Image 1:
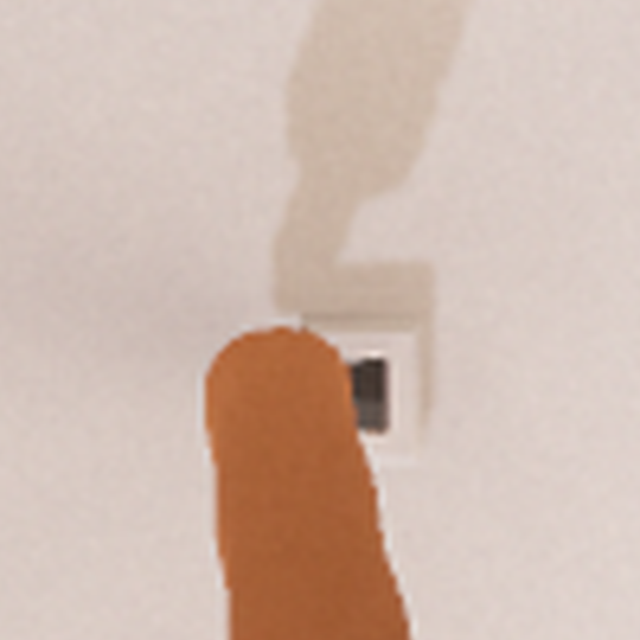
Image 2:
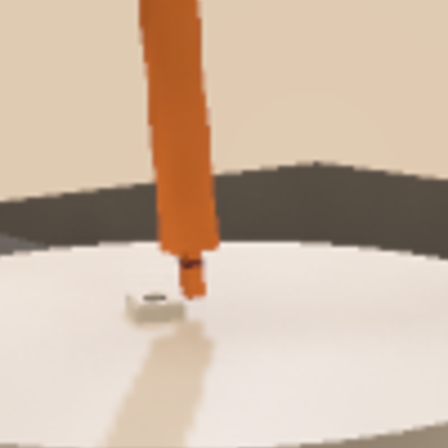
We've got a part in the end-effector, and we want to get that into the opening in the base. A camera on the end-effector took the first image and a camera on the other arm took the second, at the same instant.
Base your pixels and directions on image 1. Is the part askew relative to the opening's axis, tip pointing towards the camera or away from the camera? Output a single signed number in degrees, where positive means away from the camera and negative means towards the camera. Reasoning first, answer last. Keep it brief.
If it were straight, the part would be seen about 16° from end-on
It's seen about 20° from end-on
Its rear end leans 20 - 16 = 4° away from the camera, so its tip points towards the camera
So: -4
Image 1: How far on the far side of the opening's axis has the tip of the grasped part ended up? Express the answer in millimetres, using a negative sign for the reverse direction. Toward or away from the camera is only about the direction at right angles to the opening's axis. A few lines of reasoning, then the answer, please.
Image 1: tip at (271, 363), opening at (361, 396)
Image 2: tip at (193, 295), opening at (154, 297)
Let g be the gap along the axis, d the offset away from image 1's camera, and s the offset to the right in image 1
s ≈ -4.5 mm
In image 1 it looks -2.0 mm out along the axis: 0.28 g + 0.96 d + 0.05 s = -2.0
In image 2 it looks 0.1 mm out along the axis: 0.97 g + 0.23 d - 0.05 s = 0.1
Solving: g = 0.3 mm, d = -1.9 mm
So: -1.9
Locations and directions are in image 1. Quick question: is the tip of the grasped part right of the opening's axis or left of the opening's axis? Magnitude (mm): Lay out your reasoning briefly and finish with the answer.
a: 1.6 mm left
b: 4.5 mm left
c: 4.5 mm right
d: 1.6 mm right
Tip at (271, 363), opening at (361, 396)
Gap along the axis ≈ 0.3 mm
Pushed straight in, it lands at (271, 361)
Its miss has a component of 89.1 px left
Scale that way ≈ 19.72 px/mm
Offset = 89.1 / 19.72 = 4.5 mm
So: b
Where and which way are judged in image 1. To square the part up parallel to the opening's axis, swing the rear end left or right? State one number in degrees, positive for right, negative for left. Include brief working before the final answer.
Tip at (271, 363)
30 mm back along its center line: (311, 609)
If it were straight, that would be at (264, 564)
The difference has a component of 45.7 px right
At about 24.78 px/mm, that's 45.7 / 24.78 = 1.8 mm
Its rear end leans asin(1.8 / 30) = 3° that way, so its tip points left
So: -3
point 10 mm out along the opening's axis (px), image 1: (365, 455)
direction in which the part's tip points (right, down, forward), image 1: [-0.11, -0.25, 0.96]
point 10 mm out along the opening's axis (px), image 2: (153, 219)
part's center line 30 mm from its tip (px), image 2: (172, 55)
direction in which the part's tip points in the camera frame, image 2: [0.08, 0.99, 0.10]
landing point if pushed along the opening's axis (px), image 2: (193, 298)
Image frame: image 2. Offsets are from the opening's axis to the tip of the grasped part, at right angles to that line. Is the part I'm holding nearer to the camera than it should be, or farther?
It's nearer than it should be.
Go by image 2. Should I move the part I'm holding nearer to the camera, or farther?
I should move it farther.
